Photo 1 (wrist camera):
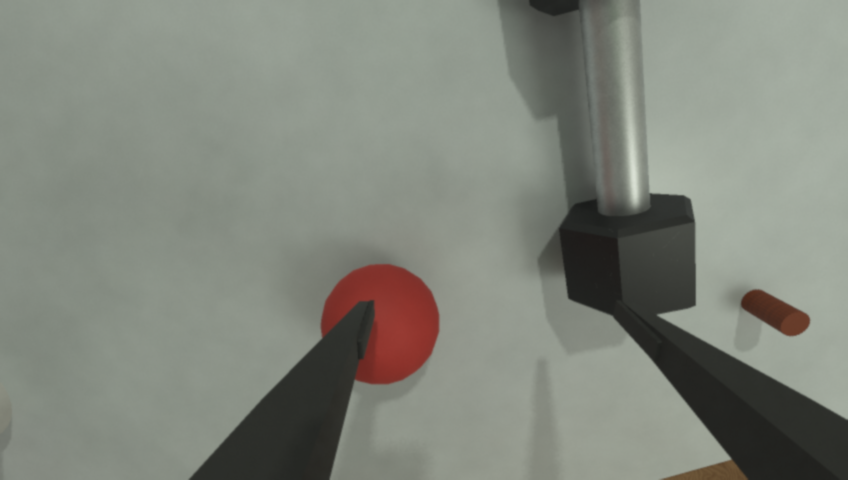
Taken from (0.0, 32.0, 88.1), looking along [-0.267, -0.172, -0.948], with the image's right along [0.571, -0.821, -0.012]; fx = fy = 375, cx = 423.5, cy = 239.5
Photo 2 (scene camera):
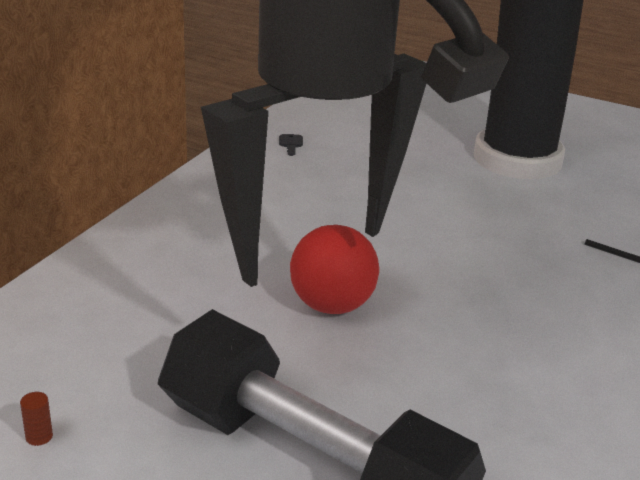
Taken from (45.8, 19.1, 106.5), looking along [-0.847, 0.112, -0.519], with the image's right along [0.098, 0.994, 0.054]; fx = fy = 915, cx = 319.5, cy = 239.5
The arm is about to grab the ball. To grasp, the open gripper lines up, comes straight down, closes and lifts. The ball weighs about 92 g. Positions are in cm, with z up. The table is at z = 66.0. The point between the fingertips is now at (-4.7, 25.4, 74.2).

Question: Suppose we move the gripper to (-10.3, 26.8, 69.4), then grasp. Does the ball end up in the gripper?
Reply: Yes.
